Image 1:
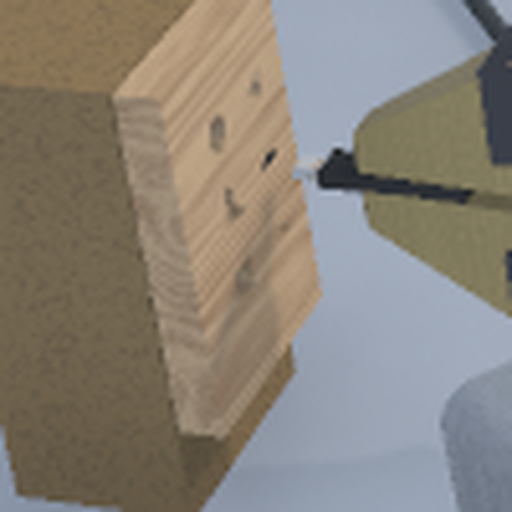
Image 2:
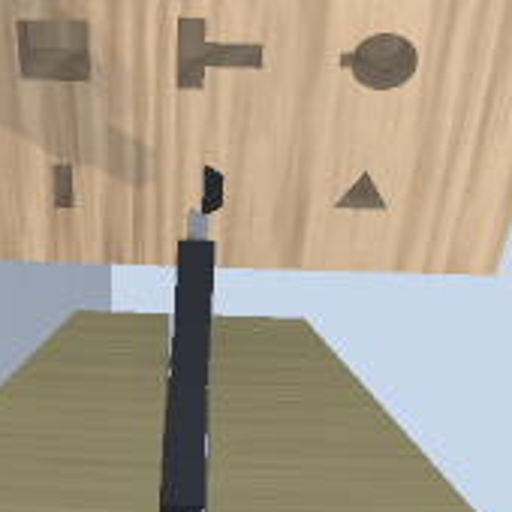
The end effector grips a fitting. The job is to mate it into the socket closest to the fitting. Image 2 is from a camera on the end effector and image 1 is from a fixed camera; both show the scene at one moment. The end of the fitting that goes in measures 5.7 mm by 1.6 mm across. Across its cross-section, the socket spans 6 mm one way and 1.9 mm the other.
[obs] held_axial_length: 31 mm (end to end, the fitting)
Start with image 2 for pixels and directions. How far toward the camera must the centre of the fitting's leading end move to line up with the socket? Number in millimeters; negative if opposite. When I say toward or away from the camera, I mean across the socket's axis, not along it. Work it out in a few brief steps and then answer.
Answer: Image 2: leading end at (198, 231), socket at (212, 191)
Image 1: leading end at (298, 165), socket at (268, 158)
Let g be the gap along the axis, d the offset away from image 2's camera, and s the offset to the right in image 2
s ≈ -1.3 mm
In image 2 it looks 3.6 mm out along the axis: 0.65 g + 0.76 d + 0.01 s = 3.6
In image 1 it looks 5.0 mm out along the axis: 0.9 g + 0.35 d - 0.24 s = 5.0
Solving: g = 5.0 mm, d = 0.4 mm
So: 0.4
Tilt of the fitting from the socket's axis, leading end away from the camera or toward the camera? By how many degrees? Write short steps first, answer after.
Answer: If it were straight, the fitting would be seen about 43° from end-on
It's seen about 43° from end-on
Its tail end leans 43 - 43 = 0°
So: 0°
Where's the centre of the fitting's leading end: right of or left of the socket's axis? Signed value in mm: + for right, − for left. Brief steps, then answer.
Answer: Leading end at (198, 231), socket at (212, 191)
Gap along the axis ≈ 4.9 mm
Pushed straight in, it lands at (199, 195)
Its miss has a component of 13.8 px left
Scale that way ≈ 10.93 px/mm
Offset = 13.8 / 10.93 = 1.3 mm
So: -1.3
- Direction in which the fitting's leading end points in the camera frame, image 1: [-0.93, -0.04, 0.36]
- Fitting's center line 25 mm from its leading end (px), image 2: (183, 467)
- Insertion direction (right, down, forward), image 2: [0.03, -0.66, 0.75]
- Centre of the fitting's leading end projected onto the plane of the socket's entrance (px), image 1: (271, 163)
